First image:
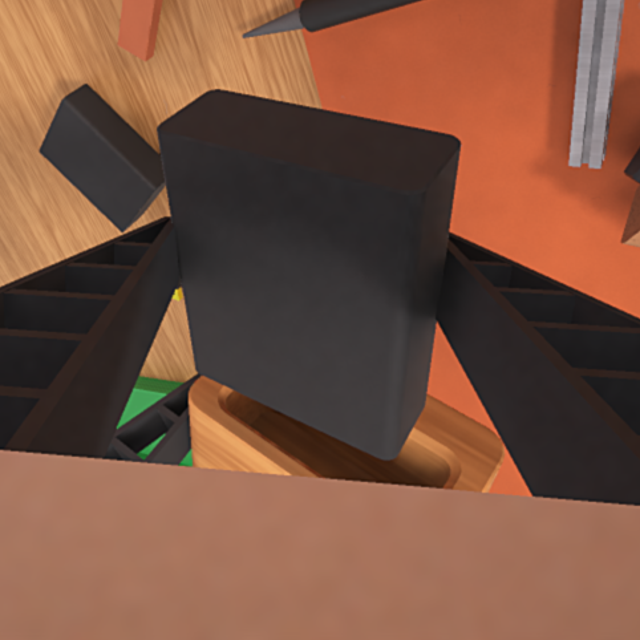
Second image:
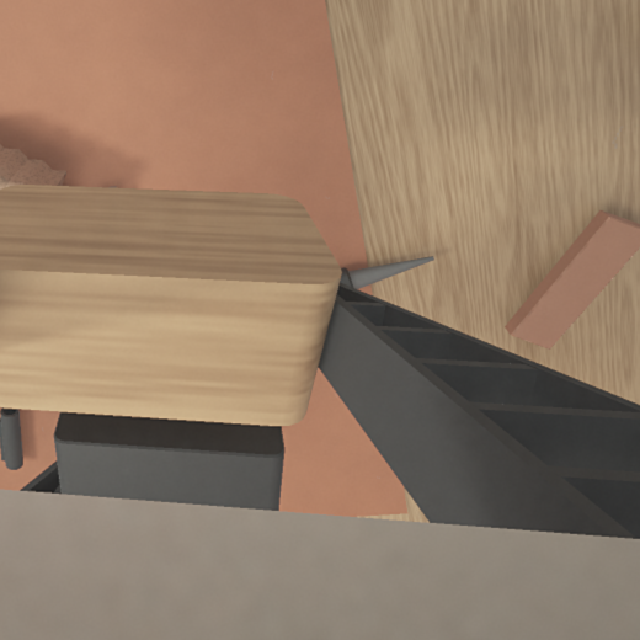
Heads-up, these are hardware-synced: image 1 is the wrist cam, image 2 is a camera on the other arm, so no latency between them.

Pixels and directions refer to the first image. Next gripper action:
Tilt the held workpiece's back end 5° to the right and 2° nearer to the camera, pivoting on its leading end. Turn it 6° clockwise, as seen from its back end. Move the held workpiece 9 mm to the right and 2 mm nearer to the camera. Then push it straight in.
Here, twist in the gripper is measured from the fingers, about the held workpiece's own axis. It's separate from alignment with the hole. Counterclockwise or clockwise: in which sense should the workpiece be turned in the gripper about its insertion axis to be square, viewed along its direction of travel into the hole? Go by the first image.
Counterclockwise
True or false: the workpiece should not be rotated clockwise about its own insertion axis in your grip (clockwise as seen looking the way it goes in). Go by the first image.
True
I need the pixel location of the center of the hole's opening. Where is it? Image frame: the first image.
(333, 429)
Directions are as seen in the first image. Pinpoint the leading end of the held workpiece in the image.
(304, 384)
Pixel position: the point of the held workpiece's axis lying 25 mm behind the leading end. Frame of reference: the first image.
(302, 310)
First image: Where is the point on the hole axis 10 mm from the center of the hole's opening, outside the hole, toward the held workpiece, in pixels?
(337, 405)
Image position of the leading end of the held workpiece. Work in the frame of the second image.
(166, 417)
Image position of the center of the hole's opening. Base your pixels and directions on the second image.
(135, 367)
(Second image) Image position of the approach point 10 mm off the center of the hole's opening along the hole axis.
(133, 398)
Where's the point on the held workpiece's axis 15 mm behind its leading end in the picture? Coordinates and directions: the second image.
(167, 461)
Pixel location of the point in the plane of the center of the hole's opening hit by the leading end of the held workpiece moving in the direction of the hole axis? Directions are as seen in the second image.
(171, 375)
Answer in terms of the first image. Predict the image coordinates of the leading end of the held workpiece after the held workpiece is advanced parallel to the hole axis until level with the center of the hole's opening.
(300, 417)
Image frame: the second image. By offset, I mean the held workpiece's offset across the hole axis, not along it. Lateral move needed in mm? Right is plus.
-9 mm
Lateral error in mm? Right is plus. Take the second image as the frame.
9 mm
